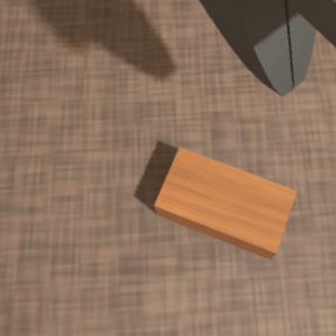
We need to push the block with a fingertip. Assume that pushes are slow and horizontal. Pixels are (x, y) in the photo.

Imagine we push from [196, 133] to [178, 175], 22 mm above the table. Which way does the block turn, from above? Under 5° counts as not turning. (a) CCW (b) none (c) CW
a
